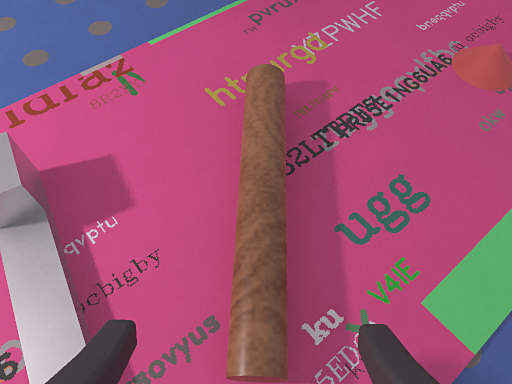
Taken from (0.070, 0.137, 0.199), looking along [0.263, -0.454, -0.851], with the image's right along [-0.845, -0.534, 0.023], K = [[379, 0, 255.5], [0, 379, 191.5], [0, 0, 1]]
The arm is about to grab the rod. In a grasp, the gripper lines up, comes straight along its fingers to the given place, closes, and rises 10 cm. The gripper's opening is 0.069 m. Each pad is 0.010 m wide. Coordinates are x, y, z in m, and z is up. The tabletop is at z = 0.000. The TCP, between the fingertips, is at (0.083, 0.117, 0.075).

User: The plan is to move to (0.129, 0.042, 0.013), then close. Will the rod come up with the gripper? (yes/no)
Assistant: yes
